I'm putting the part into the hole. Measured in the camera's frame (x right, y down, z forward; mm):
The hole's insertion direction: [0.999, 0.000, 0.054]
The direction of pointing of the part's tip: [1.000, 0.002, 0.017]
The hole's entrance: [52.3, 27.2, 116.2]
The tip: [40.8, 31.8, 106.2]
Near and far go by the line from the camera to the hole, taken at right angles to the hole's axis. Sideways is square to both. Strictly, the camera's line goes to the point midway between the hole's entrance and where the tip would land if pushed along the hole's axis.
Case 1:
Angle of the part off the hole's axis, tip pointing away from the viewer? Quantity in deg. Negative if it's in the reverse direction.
-2
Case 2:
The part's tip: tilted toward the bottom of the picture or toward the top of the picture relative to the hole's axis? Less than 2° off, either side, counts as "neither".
neither
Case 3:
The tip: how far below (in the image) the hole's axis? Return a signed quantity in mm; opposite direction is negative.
7
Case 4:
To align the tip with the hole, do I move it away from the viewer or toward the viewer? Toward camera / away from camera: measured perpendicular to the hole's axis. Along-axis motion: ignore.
Away
